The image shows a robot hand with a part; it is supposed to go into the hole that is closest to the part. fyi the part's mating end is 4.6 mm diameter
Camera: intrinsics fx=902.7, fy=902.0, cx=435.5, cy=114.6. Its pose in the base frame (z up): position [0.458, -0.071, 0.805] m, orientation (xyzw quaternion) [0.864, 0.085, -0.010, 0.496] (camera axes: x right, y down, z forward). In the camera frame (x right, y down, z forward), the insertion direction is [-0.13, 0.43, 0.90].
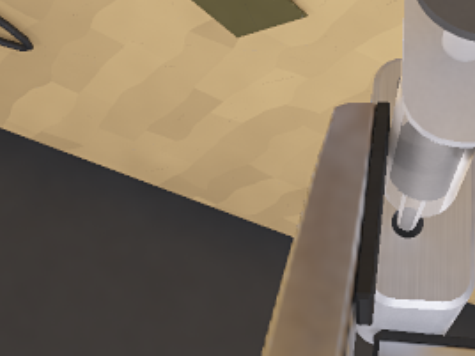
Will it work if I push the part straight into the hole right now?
Yes. It's lined up and straight, so push it straight in.
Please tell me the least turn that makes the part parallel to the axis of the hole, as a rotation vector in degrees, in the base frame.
[0, 0, 0]
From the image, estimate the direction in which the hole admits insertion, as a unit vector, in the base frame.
[0.00, -1.00, -0.08]
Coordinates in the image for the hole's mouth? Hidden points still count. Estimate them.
[407, 222]
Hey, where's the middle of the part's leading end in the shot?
[406, 221]
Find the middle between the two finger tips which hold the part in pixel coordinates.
[433, 116]
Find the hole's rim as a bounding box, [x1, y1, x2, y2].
[391, 207, 423, 238]
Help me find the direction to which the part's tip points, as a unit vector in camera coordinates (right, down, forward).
[-0.13, 0.43, 0.90]
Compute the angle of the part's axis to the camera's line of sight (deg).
19°
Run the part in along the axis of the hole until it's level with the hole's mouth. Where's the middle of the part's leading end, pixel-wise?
[406, 221]
